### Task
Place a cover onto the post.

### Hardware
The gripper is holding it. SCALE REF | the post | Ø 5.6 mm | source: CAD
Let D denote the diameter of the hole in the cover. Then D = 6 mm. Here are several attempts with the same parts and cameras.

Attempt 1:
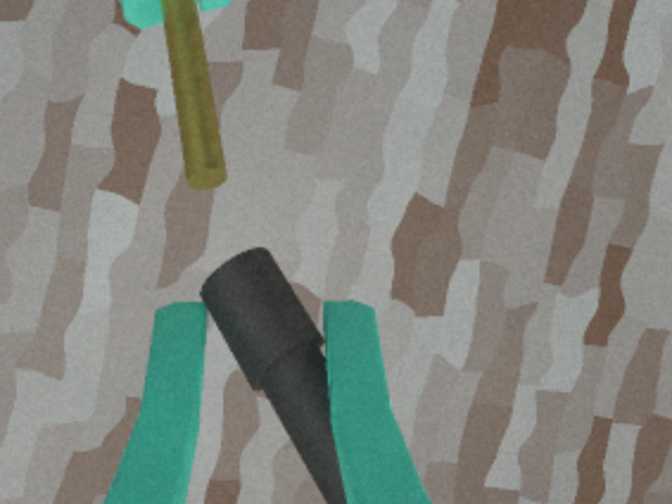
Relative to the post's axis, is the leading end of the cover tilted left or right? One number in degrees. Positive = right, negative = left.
-21

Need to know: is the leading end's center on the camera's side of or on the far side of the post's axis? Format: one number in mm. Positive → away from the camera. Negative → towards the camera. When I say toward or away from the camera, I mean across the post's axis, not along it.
0.9

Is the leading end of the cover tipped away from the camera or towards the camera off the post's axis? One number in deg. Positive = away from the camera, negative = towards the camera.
-4

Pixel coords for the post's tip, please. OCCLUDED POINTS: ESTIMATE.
(207, 179)

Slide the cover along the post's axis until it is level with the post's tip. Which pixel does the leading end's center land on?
(218, 180)

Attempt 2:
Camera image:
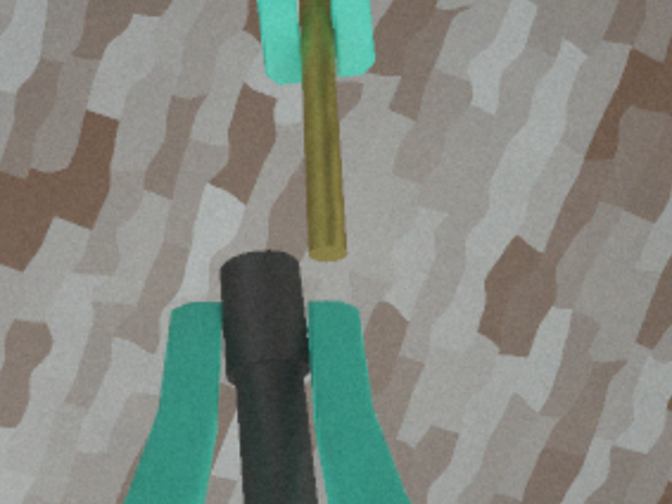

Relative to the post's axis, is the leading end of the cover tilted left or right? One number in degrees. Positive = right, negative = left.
-5

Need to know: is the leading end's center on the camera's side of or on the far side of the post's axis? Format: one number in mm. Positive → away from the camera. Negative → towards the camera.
-13.3

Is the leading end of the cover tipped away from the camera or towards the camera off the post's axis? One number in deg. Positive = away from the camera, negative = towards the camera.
0

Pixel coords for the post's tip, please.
(327, 254)

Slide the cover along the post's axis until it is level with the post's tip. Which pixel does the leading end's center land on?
(259, 213)

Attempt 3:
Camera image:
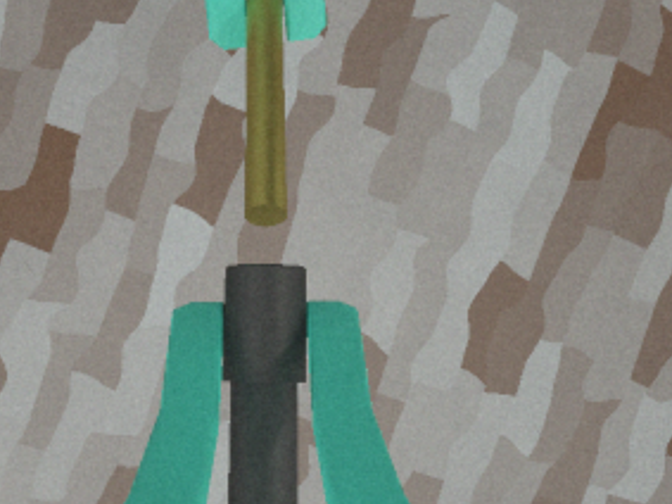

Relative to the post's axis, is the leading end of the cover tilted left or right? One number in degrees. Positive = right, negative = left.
1

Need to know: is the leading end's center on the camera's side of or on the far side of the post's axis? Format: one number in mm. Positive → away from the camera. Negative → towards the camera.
1.5

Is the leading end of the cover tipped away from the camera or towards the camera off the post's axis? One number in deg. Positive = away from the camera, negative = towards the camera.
-23

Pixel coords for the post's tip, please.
(266, 215)

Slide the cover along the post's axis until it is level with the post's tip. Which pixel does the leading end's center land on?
(265, 221)

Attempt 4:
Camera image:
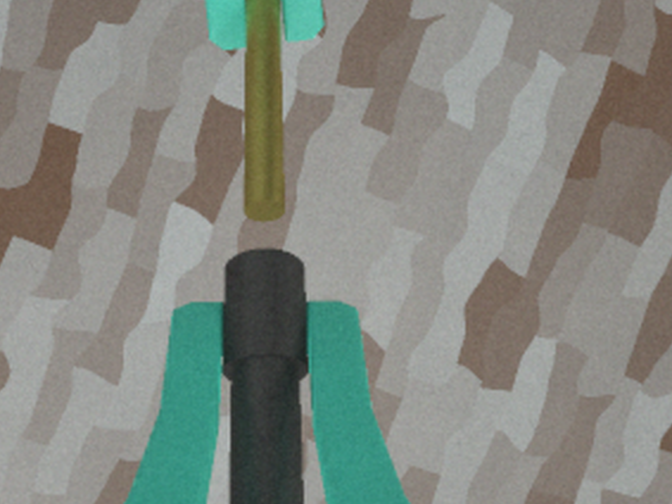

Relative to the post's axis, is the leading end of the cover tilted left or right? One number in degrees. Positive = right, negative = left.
0

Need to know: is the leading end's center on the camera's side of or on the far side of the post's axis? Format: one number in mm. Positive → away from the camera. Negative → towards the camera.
0.0

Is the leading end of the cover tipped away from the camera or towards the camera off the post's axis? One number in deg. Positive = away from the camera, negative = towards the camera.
0

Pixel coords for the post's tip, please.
(264, 211)

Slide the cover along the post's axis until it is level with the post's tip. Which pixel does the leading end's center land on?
(264, 211)
